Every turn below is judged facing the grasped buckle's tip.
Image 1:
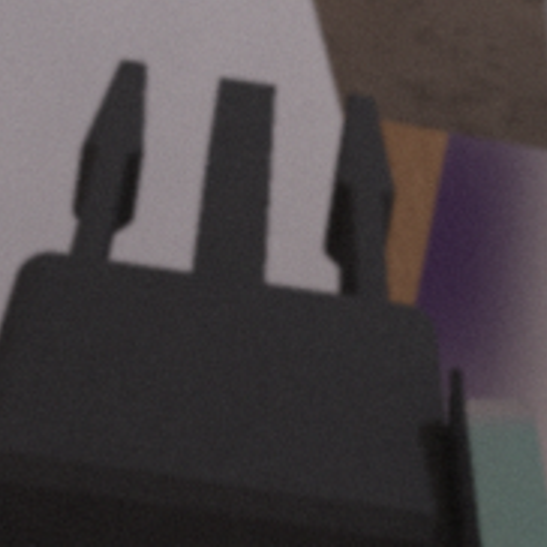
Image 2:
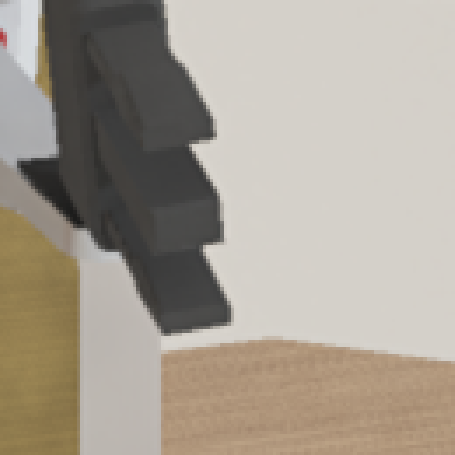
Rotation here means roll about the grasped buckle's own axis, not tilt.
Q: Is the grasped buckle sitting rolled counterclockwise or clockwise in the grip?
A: counterclockwise
